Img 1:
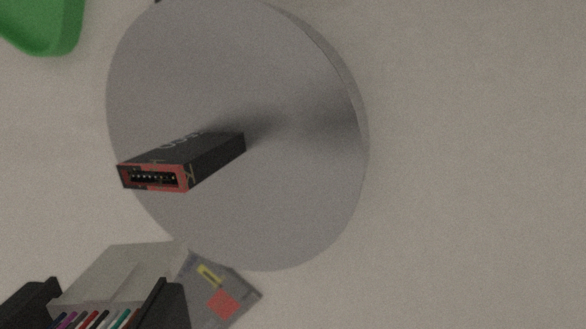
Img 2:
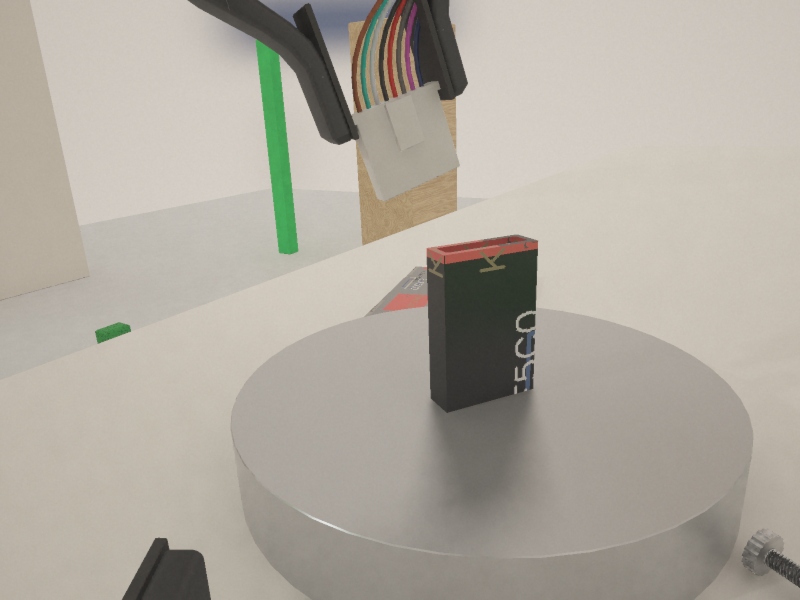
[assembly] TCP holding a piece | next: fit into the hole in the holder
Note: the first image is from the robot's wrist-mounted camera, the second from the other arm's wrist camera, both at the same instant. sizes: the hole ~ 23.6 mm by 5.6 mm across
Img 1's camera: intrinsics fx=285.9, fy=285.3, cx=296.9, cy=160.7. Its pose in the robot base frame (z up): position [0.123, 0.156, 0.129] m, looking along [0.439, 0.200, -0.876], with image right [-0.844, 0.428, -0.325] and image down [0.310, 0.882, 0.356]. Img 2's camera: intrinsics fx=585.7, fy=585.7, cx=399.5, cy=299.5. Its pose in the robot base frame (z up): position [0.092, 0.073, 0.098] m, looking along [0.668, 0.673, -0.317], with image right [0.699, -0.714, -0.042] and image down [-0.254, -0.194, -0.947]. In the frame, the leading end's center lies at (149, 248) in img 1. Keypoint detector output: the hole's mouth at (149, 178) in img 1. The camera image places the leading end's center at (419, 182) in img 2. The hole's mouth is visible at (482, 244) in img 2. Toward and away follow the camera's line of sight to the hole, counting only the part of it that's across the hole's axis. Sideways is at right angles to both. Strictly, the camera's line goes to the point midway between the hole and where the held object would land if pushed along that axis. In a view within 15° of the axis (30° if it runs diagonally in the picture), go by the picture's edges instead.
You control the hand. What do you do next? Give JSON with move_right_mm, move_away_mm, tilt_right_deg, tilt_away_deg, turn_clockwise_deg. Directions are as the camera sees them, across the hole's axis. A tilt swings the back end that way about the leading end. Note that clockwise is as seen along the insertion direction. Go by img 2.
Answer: {"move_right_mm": 15.8, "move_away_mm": -9.6, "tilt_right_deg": 16, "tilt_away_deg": 8, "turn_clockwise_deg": -1}

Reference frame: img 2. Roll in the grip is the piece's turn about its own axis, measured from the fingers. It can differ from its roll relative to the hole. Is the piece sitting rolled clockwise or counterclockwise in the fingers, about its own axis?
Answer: counterclockwise
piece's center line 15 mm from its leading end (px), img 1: (119, 288)
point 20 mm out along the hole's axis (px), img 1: (91, 208)
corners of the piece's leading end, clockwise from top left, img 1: (109, 244), (185, 239), (189, 253), (115, 257)
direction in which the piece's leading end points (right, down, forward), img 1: [0.02, -0.37, 0.93]
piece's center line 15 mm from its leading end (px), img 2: (400, 126)
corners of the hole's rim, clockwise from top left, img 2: (435, 248), (515, 236), (528, 240), (446, 252)
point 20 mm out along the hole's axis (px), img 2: (483, 162)
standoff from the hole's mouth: 14 mm
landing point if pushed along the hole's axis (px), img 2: (421, 237)
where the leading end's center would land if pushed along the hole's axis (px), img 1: (182, 222)
